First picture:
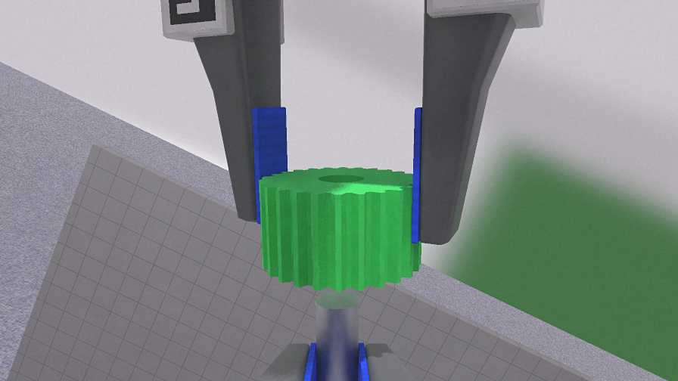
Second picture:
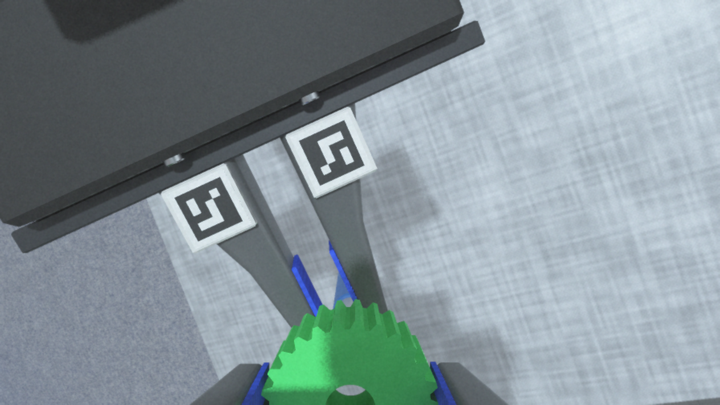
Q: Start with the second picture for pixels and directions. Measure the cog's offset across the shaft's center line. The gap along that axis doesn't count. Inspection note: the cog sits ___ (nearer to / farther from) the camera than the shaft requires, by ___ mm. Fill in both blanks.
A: Farther from, 2.2 mm
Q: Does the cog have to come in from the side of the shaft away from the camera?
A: Yes
